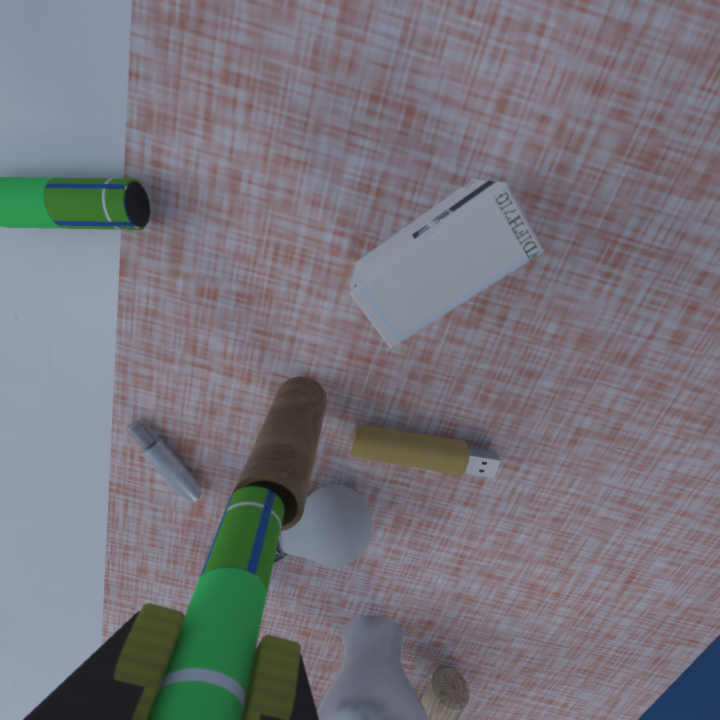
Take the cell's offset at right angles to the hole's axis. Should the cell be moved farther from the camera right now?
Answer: No

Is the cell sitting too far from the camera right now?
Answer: Yes

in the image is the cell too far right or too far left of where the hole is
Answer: too far left

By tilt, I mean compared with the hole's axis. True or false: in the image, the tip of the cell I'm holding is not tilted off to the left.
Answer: False

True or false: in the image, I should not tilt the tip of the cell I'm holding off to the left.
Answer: True
